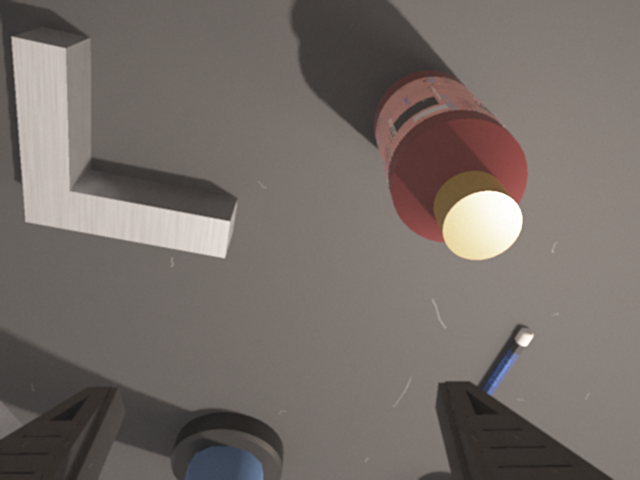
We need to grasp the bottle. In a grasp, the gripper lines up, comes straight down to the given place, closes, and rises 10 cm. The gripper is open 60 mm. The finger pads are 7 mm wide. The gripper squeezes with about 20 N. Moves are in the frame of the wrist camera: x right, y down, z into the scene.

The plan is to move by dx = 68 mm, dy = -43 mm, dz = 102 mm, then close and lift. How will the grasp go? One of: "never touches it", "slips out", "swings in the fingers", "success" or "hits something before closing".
success

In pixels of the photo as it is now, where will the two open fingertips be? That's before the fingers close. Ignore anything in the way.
[398, 207] and [554, 204]
